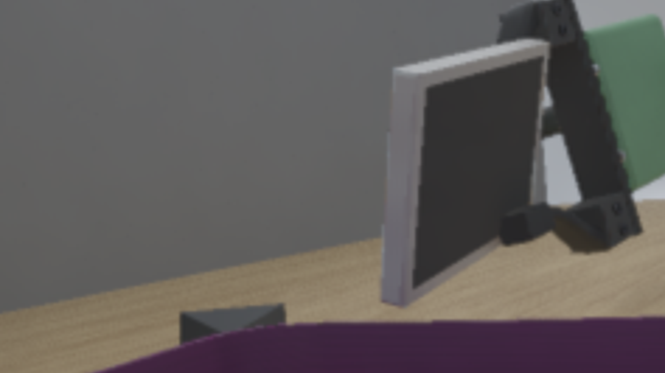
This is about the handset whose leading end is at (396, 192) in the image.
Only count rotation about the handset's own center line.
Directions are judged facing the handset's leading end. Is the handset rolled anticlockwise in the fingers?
No

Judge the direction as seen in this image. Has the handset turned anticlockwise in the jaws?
No

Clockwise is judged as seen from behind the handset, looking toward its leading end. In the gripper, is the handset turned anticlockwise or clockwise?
Anticlockwise

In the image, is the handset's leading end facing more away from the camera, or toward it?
Toward

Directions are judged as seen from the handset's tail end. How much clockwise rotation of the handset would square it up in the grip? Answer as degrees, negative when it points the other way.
24
